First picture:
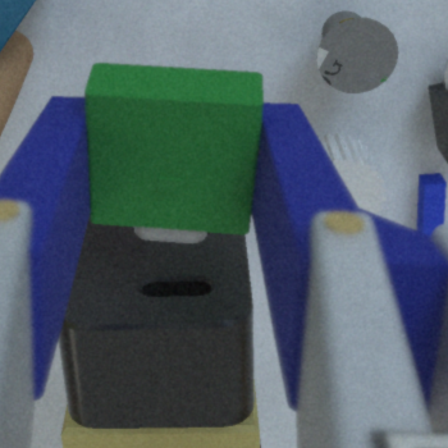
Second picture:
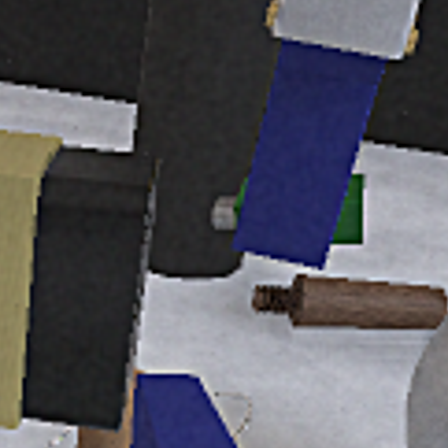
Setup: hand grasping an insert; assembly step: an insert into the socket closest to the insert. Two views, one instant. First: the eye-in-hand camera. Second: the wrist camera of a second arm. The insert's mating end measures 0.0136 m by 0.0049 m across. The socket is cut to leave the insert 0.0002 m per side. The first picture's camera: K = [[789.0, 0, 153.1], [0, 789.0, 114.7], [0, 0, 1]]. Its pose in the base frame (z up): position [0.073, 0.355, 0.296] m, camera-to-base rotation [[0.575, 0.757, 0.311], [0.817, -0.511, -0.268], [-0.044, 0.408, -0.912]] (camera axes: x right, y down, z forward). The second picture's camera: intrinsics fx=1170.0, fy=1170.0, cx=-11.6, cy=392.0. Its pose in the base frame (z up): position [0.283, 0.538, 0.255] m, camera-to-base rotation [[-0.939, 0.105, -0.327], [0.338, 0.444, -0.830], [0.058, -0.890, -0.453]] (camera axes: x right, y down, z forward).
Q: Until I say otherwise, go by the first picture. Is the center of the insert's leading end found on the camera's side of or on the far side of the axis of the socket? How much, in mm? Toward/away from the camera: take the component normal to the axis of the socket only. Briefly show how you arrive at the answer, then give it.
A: The first picture: tip at (170, 233), socket at (176, 286)
The second picture: tip at (216, 212), socket at (148, 224)
Let g be the gap along the axis, d the offset away from the first picture's camera, and s the offset to the right in the first picture
s ≈ -0.5 mm
In the first picture it looks 9.7 mm out along the axis: 0.81 g + 0.59 d = 9.7
In the second picture it looks -4.6 mm across the axis (down is positive): 0.93 d + 0.36 s = -4.6
Solving: g = 15.4 mm, d = -4.8 mm
Answer: 4.8 mm to the camera's side
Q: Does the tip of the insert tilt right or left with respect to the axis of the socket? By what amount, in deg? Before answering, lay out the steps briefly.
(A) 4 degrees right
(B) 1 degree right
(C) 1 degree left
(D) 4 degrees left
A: Tip at (170, 233)
30 mm back along its center line: (174, 99)
If it were straight, that would be at (160, 83)
The difference has a component of 12.5 px right
At about 5.95 px/mm, that's 12.5 / 5.95 = 2.1 mm
Its tail end leans asin(2.1 / 30) = 4° that way, so its tip points left
Answer: D
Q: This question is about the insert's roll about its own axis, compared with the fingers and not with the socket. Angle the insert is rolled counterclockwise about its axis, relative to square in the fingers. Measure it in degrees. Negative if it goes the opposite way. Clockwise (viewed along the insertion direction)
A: -3
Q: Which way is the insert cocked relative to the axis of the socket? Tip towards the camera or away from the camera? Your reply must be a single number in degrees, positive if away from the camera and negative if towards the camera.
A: +11
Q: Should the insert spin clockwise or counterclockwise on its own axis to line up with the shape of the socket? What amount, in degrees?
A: 3 degrees counterclockwise
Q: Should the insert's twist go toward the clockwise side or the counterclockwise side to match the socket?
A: counterclockwise
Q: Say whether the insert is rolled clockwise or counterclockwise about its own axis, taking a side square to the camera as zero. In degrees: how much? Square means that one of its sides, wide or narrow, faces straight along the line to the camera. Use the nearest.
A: 3 degrees clockwise
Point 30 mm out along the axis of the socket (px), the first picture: (167, 152)
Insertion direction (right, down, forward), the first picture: [0.06, 0.91, 0.41]
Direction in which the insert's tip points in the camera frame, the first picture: [-0.01, 0.82, 0.57]
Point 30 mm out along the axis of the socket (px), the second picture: (275, 239)
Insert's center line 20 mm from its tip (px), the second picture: (303, 209)
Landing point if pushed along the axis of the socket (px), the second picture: (151, 204)
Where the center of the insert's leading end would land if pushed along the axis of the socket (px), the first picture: (174, 301)
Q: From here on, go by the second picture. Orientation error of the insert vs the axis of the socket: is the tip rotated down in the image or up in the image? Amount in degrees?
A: 9 degrees down
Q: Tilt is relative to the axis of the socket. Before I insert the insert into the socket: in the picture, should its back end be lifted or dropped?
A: Dropped
